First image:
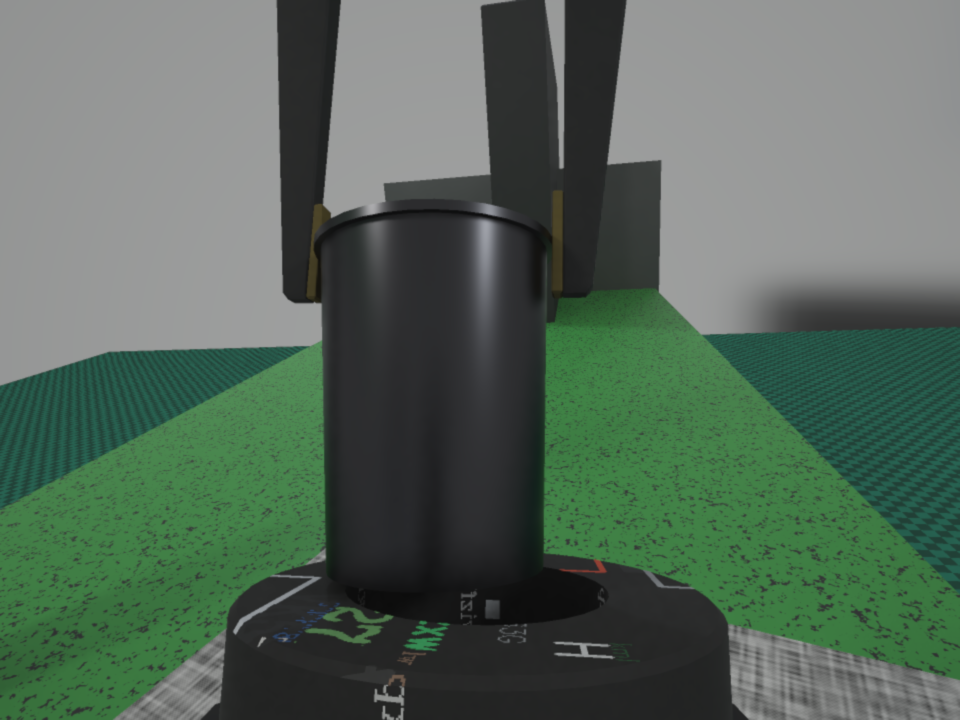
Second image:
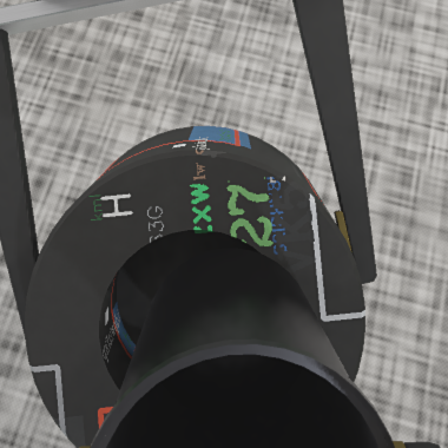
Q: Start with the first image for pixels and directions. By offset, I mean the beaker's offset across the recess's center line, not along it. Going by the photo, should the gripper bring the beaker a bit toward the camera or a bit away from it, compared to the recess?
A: A bit toward the camera, 2.0 mm.
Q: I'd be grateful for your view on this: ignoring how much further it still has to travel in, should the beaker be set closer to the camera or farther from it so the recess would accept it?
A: closer
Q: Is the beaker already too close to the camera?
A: No
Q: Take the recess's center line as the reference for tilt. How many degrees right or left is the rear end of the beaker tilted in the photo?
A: 2° left.
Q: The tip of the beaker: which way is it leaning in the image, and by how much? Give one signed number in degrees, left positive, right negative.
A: -2°
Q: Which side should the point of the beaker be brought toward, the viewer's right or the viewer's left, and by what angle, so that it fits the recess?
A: The viewer's left, 2°
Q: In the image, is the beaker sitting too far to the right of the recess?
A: No
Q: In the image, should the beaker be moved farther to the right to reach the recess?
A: Yes
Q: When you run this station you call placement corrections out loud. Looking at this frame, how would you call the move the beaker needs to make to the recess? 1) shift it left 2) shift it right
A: 2
